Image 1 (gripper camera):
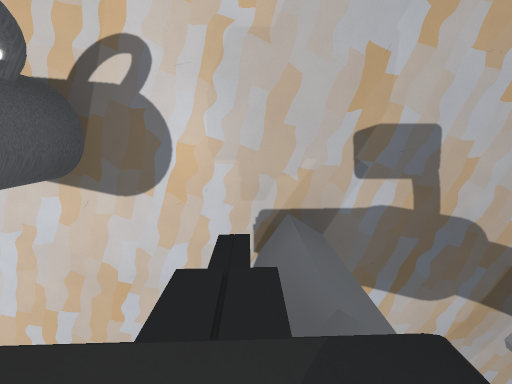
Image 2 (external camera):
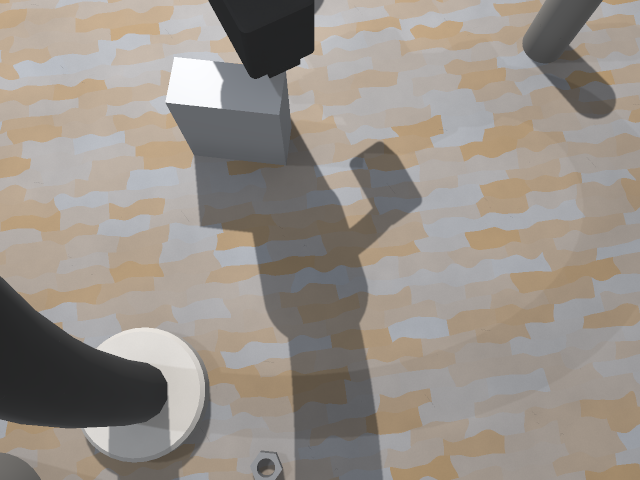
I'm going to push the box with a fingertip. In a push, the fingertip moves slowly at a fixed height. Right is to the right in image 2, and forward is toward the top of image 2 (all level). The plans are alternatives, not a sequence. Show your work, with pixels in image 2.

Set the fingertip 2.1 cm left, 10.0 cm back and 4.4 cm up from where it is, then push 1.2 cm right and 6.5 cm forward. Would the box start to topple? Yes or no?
Center of mass: [235, 116]
Path: [218, 172] to [240, 81]
The push is 8.0 cm up, and the edge of the base is 1.7 cm past the center of mass.
Tipping takes table friction over about 0.2, and most tables have more.
Answer: Yes

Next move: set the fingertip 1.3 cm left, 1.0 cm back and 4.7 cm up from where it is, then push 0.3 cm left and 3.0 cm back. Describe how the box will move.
Center of mass: [235, 116]
Path: [235, 44] to [228, 85]
The push is 8.3 cm up, and the edge of the base is 1.7 cm past the center of mass.
Tipping takes table friction over about 0.2, and most tables have more.
Answer: It starts to tip over.
